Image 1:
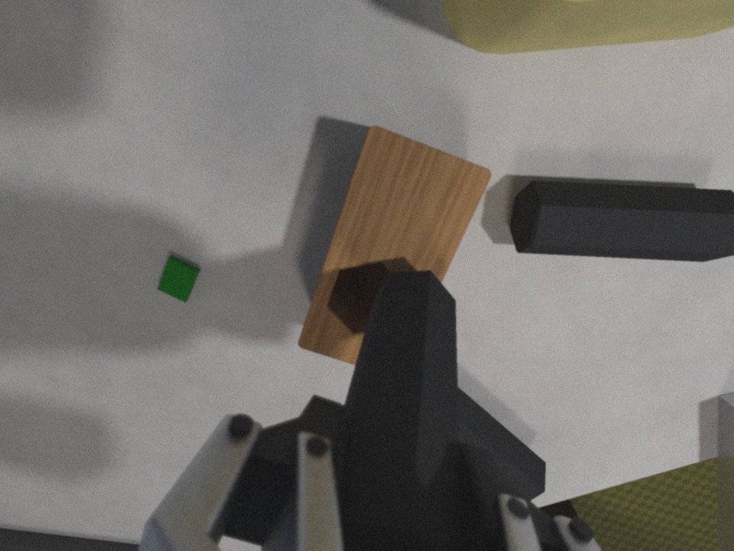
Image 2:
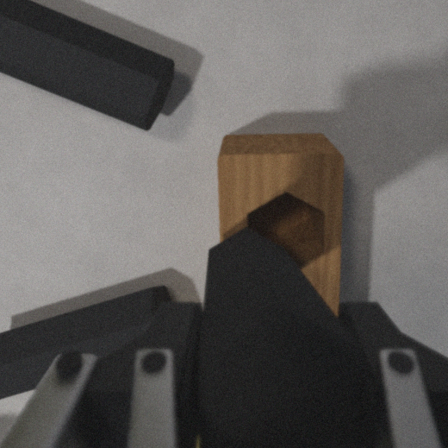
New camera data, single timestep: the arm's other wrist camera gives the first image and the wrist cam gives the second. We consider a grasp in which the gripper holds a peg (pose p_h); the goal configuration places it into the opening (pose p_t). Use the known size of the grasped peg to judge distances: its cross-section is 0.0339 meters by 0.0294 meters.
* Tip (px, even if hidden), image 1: (413, 299)
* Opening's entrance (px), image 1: (367, 299)
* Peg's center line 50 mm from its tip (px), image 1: (399, 401)
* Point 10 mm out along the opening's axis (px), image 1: (366, 309)
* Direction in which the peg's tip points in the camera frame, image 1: [0.18, -0.55, 0.81]
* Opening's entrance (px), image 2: (286, 234)
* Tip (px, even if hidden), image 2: (246, 269)
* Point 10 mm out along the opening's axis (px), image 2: (288, 245)
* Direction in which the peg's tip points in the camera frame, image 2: [-0.07, 0.06, 1.00]
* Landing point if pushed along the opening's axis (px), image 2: (246, 258)
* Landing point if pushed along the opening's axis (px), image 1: (411, 291)
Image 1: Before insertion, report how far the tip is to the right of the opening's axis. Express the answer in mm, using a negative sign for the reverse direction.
19
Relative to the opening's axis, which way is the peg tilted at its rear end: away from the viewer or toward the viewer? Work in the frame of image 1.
Away
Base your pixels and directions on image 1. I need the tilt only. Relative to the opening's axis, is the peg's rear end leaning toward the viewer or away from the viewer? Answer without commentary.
Away
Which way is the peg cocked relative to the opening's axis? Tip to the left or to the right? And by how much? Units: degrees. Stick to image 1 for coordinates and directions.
Right, 10.2°
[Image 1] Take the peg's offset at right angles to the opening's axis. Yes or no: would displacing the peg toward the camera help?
No
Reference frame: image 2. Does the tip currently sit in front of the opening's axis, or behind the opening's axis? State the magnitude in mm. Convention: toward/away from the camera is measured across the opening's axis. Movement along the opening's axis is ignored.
Behind, 9 mm
